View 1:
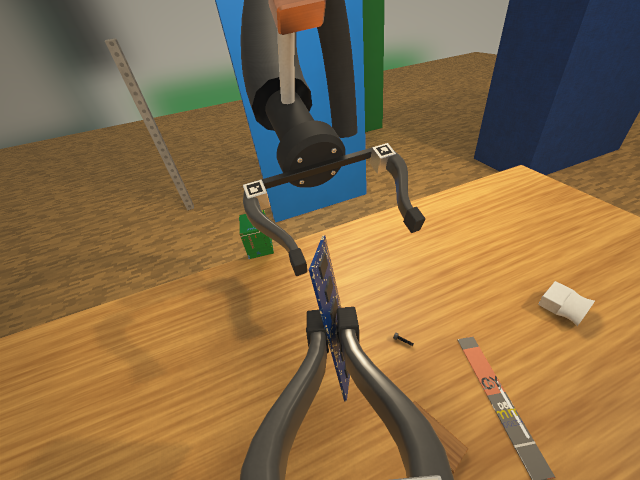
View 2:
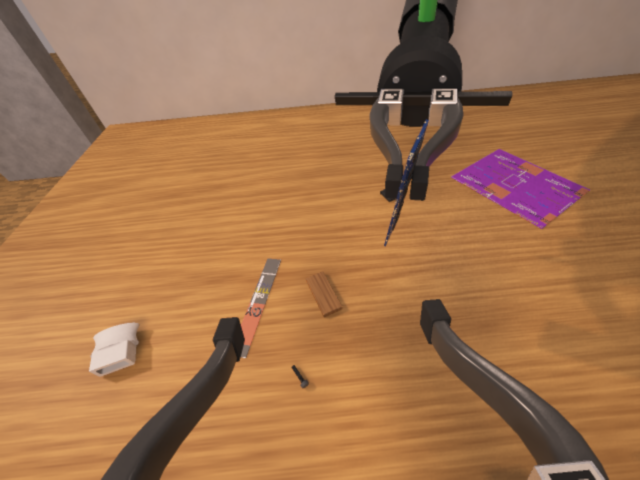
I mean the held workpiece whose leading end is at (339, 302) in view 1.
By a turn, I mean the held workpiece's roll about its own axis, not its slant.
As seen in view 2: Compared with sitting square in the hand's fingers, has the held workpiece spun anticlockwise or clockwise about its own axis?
Clockwise

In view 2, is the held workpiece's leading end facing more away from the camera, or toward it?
Toward

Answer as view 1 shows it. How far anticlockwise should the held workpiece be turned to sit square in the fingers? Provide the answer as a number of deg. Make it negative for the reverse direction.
-7.3
